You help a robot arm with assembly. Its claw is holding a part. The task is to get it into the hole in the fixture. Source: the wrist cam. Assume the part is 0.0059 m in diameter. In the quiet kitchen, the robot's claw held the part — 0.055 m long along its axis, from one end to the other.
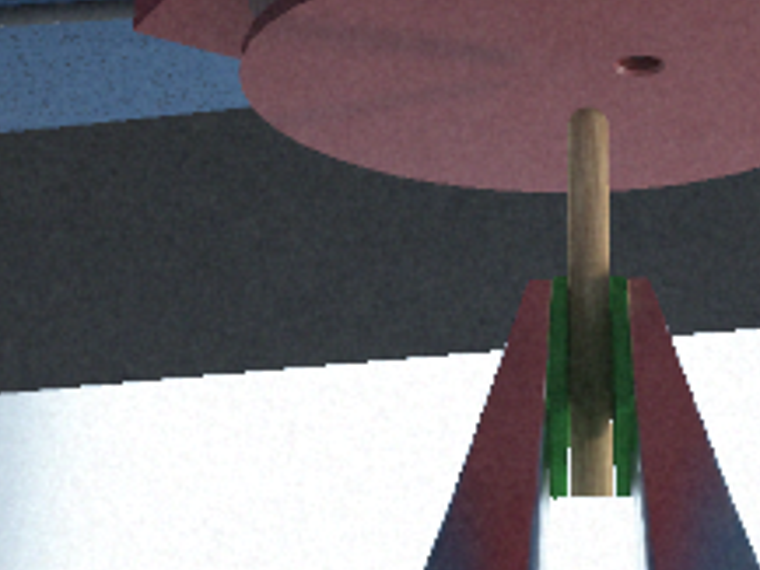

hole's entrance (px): (639, 66)
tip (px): (587, 108)
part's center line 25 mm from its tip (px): (589, 274)
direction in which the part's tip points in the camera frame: [-0.01, -0.97, 0.24]
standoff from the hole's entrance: 6 mm
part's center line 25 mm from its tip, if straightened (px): (589, 274)
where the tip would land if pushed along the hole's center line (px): (587, 68)
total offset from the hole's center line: 8 mm
